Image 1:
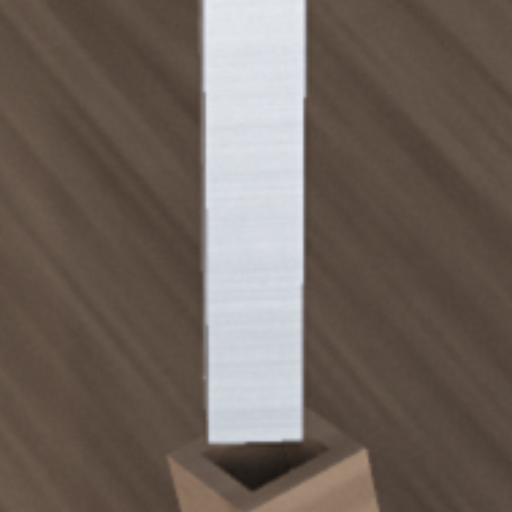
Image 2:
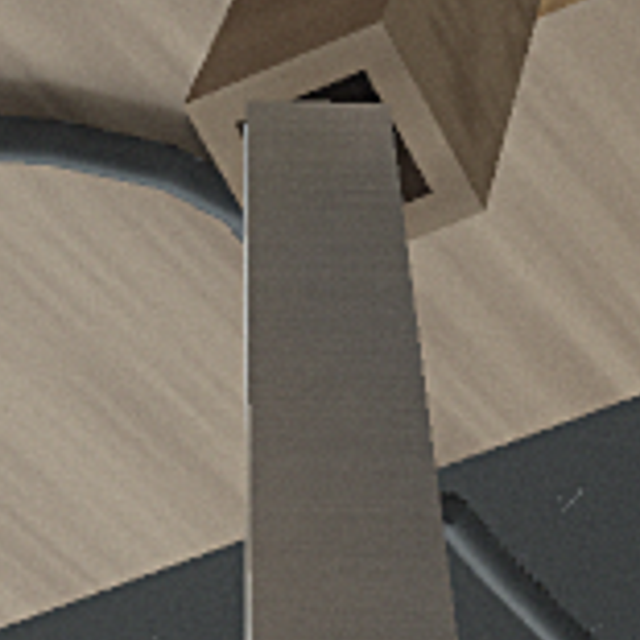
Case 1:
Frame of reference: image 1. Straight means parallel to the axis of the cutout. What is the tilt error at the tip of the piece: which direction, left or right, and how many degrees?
Left, 11°

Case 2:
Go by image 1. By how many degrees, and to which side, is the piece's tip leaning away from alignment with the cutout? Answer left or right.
11 degrees, left

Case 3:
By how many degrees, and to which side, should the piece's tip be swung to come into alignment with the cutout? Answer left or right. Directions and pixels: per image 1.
11 degrees, right

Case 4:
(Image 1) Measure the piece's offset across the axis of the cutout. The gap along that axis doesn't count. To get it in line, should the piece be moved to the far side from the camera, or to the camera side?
To the camera side, 1 mm.

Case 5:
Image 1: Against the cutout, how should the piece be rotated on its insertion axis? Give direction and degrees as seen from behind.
Anticlockwise 29°

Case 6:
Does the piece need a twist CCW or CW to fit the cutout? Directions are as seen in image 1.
It needs a 29° twist CCW.

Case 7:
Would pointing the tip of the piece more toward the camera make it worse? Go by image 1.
Yes

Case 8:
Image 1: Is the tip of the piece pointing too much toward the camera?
Yes
